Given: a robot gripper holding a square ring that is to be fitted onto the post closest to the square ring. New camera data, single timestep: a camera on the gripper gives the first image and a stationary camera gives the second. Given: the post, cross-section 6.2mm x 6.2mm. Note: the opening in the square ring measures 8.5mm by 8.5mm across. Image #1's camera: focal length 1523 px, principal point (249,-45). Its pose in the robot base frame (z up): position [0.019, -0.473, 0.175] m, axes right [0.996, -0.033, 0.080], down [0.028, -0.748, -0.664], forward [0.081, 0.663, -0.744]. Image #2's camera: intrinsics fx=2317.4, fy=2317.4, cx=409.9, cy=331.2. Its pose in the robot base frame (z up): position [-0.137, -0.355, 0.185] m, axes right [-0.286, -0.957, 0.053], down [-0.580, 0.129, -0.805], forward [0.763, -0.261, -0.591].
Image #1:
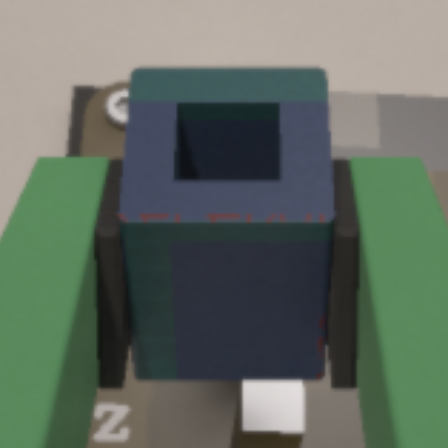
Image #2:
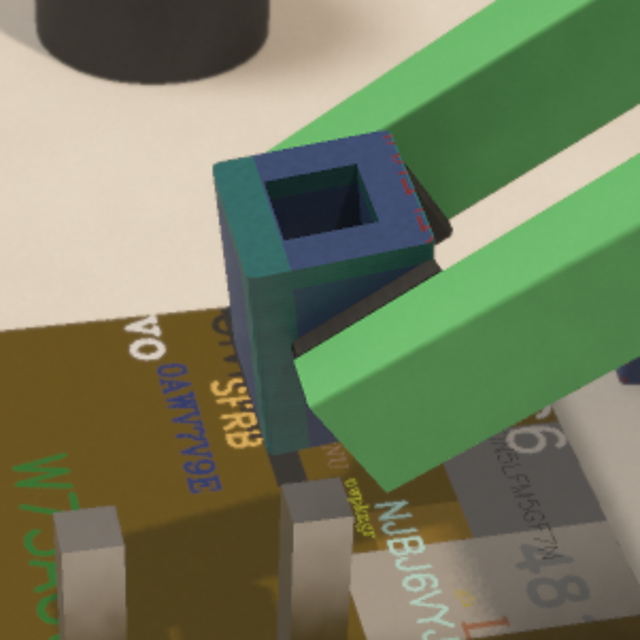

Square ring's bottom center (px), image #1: (230,302)
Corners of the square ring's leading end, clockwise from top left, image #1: (142,229), (319,229), (325,383), (132,383)
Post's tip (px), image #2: (317,500)
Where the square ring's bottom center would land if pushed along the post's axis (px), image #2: (330,536)
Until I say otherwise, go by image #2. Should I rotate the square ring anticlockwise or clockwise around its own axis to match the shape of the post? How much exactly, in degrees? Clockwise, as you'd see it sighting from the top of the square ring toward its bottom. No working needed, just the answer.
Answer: 0 degrees
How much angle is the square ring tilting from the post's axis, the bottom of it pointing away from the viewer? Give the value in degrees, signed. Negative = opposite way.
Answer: +6
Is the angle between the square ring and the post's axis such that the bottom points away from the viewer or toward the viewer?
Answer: Away
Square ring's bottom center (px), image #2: (337,380)
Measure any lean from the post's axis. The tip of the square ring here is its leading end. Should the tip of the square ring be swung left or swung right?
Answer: It should be swung left.
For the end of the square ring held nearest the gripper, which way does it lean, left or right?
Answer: left
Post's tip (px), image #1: (272,401)
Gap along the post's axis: 19.6 mm
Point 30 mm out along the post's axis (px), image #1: (304,245)
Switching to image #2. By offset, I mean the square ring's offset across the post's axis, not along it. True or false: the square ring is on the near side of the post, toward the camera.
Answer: True
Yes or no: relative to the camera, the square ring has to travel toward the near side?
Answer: No
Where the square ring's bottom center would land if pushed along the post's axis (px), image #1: (216,400)
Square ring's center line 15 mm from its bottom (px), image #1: (228,195)
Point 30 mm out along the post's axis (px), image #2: (326,255)
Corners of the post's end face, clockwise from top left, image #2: (281,484), (339,477), (353,516), (293,523)
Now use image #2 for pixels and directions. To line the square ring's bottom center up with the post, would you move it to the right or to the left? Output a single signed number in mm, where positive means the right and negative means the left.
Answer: -1.5
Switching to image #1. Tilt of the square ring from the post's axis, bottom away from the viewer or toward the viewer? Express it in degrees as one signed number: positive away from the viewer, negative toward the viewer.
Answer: -6
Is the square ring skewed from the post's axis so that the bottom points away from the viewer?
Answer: No
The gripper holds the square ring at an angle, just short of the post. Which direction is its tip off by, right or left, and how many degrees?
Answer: Right, 6 degrees
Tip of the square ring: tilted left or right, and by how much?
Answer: Right by 6°
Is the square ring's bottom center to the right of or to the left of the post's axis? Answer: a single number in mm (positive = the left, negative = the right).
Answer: +5.6
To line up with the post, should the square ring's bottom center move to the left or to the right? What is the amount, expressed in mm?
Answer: 5.6 mm right
